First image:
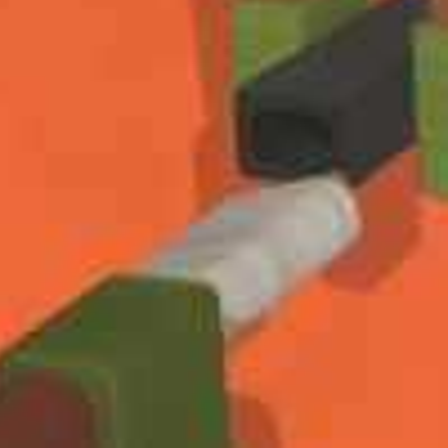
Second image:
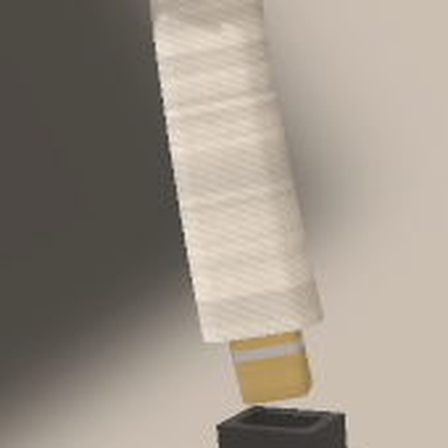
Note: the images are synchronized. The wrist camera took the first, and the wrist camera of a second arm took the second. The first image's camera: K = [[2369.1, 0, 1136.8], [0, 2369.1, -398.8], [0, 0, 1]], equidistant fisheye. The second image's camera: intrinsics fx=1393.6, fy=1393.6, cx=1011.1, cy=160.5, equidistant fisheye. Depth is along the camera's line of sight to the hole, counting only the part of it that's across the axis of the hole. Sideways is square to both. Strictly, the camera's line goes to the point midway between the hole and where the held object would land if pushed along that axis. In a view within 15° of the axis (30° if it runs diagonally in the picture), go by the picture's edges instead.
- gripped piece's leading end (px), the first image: (314, 201)
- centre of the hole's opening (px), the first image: (291, 140)
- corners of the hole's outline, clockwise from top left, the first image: (249, 106), (331, 118), (333, 175), (252, 162)
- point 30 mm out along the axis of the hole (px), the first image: (108, 265)
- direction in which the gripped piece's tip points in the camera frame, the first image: [0.00, -0.01, 1.00]
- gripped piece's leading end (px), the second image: (278, 394)
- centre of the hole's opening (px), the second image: (280, 419)
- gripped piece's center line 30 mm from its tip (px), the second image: (219, 96)
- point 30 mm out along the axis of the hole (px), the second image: (265, 105)
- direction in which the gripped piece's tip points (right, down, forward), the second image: [0.10, 0.98, 0.18]
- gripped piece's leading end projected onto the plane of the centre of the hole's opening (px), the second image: (279, 405)
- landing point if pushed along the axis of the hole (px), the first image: (320, 196)
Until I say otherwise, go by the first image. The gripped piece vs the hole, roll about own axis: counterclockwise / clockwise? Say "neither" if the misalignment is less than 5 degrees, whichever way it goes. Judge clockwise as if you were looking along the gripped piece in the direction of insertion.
counterclockwise
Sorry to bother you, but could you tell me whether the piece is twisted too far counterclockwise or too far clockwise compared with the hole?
Counterclockwise
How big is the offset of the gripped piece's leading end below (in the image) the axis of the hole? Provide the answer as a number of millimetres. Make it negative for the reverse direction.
5.2
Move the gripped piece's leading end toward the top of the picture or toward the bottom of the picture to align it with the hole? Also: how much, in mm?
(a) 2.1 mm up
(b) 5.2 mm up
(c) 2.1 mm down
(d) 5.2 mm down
b
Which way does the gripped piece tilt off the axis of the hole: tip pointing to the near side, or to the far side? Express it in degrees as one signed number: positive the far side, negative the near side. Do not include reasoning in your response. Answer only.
9
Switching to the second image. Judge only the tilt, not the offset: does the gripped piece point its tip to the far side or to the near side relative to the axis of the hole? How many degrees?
far side, 1 degree
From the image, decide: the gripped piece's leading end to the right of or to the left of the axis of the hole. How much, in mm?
0.0 mm
